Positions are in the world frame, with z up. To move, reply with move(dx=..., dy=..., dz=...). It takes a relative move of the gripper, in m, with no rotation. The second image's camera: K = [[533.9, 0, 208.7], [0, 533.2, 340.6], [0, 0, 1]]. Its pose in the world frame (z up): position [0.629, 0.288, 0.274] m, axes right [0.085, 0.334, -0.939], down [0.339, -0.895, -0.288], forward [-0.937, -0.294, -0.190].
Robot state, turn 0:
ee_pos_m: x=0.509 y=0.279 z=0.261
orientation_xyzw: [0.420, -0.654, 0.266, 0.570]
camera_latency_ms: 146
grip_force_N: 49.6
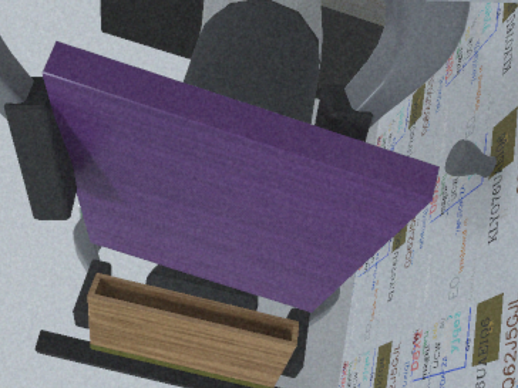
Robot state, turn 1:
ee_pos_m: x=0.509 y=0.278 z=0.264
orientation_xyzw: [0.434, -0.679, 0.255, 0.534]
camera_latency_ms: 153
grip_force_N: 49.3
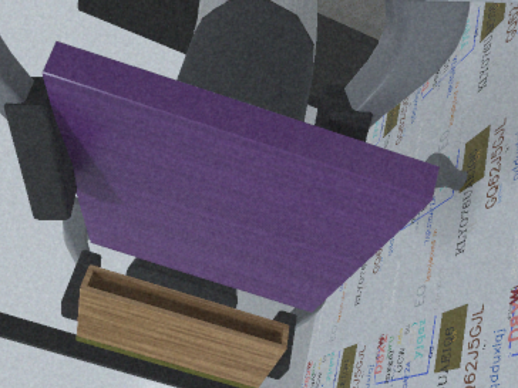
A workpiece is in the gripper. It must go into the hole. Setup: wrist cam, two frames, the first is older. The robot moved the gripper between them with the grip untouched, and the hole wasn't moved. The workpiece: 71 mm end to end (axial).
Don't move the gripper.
move(dx=0.000, dy=0.000, dz=0.000)
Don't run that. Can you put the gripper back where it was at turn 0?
move(dx=0.000, dy=0.001, dz=-0.003)
